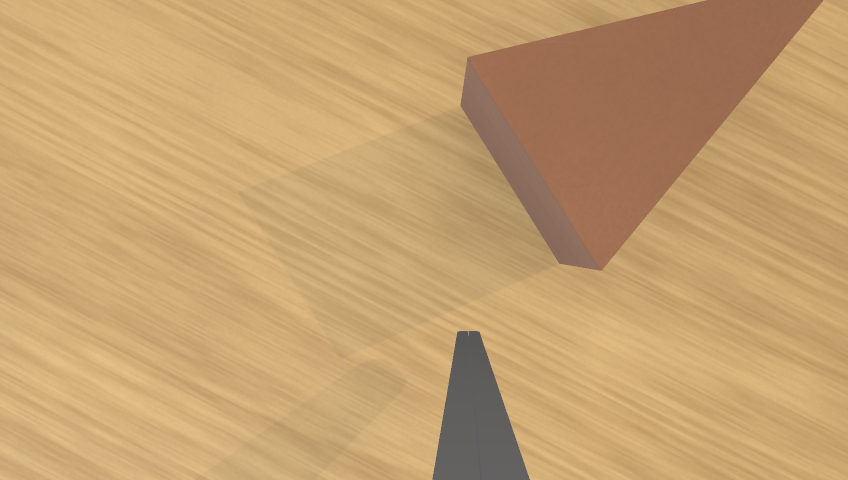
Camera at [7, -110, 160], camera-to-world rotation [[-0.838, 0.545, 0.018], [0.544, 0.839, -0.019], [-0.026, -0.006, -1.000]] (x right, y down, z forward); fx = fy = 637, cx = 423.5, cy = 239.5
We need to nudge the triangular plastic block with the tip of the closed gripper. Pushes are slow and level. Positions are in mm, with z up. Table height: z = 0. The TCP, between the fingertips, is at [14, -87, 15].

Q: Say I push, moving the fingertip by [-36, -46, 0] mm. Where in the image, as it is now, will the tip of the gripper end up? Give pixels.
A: [488, 91]

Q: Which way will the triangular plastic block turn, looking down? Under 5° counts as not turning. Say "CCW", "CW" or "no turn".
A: CW
